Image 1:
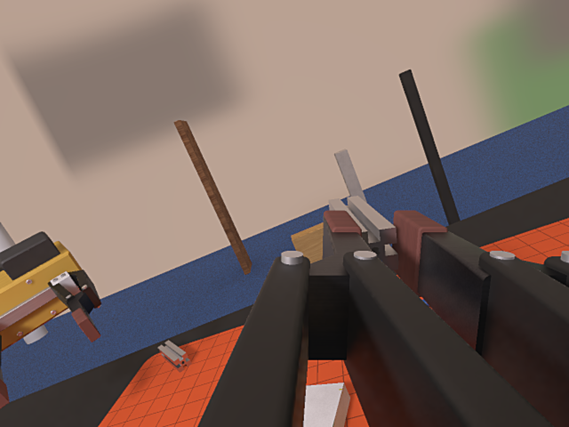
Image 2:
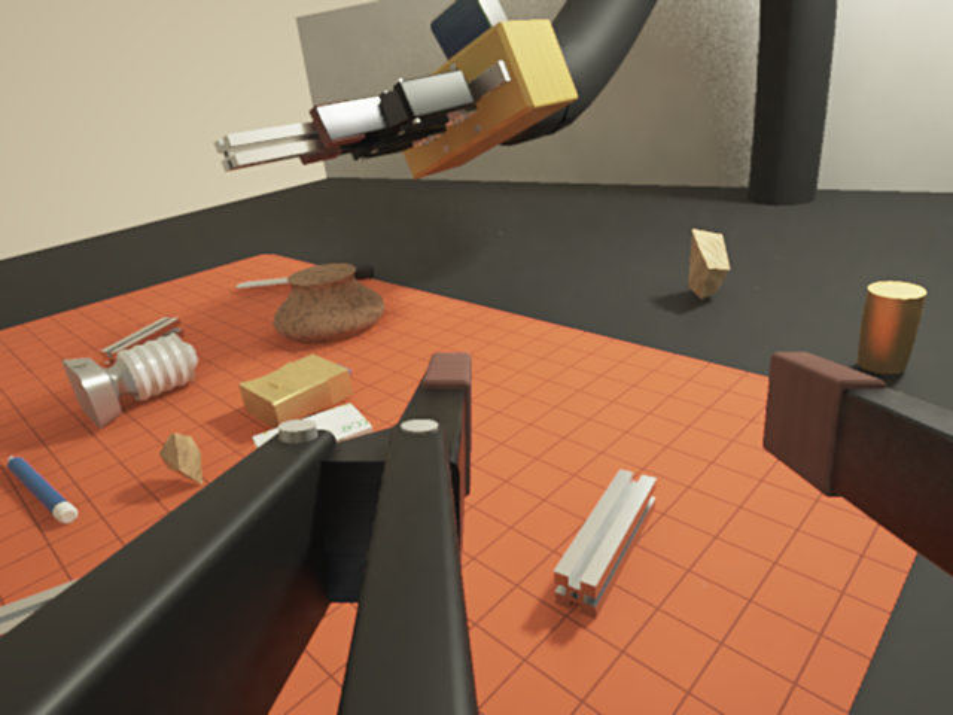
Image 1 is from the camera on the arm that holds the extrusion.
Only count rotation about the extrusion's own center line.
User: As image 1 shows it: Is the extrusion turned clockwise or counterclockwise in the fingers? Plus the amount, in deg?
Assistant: Counterclockwise, 8.2°

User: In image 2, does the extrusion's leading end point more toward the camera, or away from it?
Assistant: Toward
